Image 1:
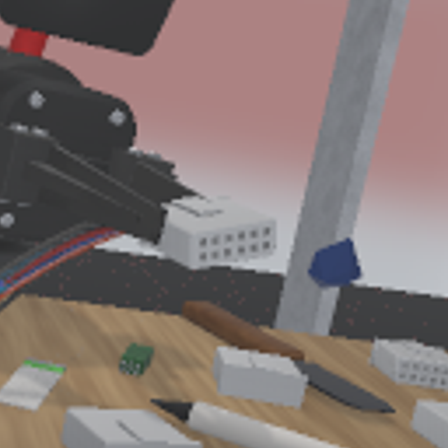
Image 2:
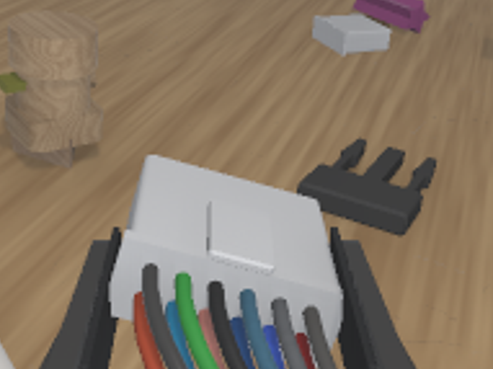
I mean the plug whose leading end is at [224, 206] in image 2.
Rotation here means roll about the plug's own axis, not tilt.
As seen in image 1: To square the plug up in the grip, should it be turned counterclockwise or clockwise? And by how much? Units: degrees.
17 degrees clockwise

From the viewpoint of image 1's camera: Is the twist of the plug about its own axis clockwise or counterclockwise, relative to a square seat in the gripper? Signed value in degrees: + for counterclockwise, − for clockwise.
+17

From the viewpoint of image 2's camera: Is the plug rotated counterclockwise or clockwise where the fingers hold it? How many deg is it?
17 degrees clockwise
